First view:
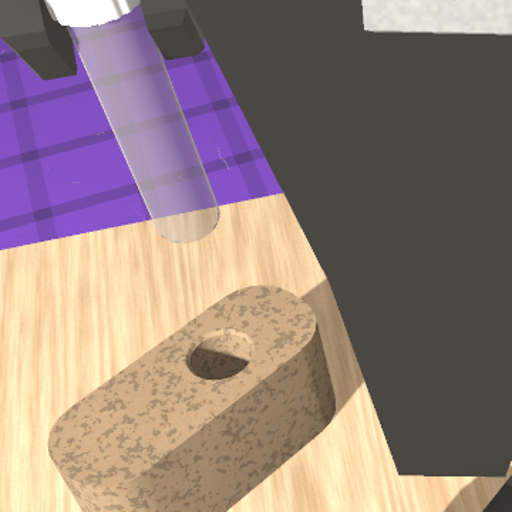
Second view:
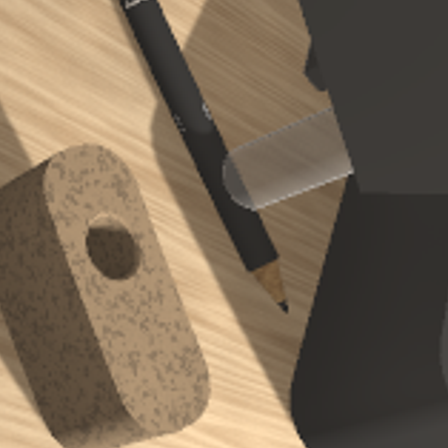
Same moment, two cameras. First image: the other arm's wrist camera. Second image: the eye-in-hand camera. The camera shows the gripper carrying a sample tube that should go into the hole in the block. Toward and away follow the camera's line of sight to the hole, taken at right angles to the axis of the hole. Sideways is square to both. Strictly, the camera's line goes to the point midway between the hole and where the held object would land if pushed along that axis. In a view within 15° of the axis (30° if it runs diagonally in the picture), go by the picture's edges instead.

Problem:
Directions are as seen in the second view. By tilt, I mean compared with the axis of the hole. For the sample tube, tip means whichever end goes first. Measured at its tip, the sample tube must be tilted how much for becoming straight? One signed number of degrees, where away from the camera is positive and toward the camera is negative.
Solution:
-2.3°

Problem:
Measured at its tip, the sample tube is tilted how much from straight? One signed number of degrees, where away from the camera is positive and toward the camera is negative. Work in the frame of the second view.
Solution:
+2.3°

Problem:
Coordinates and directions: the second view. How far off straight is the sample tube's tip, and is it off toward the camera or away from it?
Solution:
2.3°, away from the camera

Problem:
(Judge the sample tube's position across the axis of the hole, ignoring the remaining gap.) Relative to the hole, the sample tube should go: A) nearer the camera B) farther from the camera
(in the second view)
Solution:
A

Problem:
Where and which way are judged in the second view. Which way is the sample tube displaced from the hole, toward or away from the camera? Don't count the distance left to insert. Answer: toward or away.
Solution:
away

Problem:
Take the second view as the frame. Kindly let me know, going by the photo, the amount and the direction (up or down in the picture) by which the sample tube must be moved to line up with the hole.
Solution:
Down, 1 mm

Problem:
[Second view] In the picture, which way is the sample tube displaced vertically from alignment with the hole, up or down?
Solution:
Up

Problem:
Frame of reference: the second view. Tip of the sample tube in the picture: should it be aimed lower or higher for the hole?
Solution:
lower
